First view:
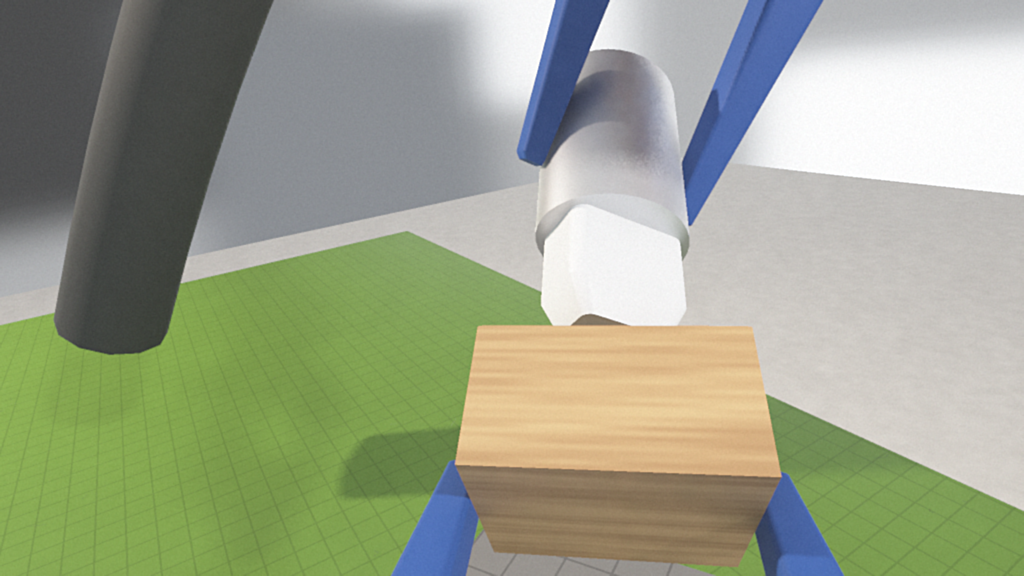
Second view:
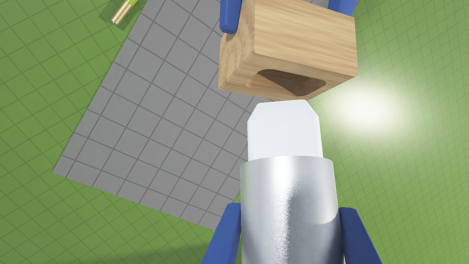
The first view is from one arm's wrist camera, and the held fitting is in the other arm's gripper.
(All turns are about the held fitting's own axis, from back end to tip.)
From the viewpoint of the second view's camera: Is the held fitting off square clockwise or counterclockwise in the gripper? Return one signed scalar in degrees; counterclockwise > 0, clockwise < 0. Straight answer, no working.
0
